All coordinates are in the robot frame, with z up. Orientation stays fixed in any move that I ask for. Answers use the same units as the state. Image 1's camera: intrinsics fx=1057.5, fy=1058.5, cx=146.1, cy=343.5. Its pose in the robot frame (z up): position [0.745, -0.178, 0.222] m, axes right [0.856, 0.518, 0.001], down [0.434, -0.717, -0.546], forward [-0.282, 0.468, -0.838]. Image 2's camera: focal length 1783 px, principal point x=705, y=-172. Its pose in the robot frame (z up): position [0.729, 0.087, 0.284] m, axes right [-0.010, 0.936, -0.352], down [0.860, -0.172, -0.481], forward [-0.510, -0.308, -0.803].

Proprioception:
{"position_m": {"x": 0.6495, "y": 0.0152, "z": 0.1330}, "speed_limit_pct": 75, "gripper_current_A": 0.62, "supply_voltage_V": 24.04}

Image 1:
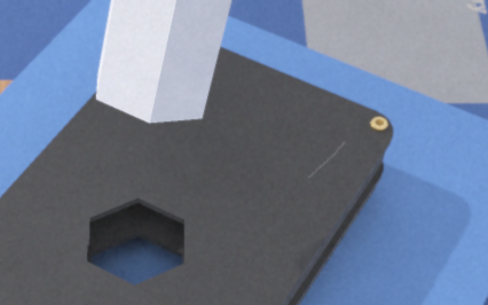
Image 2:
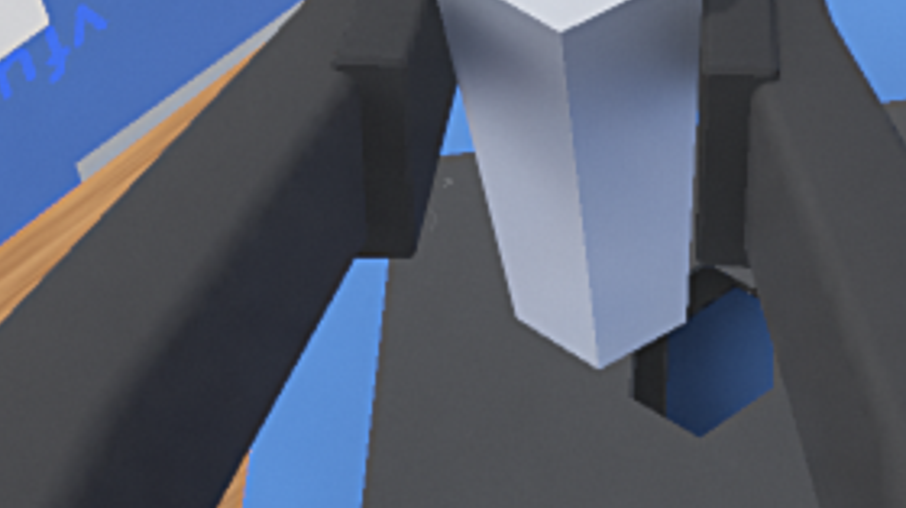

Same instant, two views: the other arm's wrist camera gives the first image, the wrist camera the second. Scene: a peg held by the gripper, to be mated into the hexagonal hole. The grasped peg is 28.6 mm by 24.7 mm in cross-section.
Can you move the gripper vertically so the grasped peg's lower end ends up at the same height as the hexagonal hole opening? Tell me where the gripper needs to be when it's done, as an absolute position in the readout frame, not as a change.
{"x": 0.6495, "y": 0.0152, "z": 0.0820}
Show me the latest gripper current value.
0.62 A
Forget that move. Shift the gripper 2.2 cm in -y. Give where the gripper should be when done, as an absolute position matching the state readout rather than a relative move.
{"x": 0.6495, "y": -0.0068, "z": 0.1330}
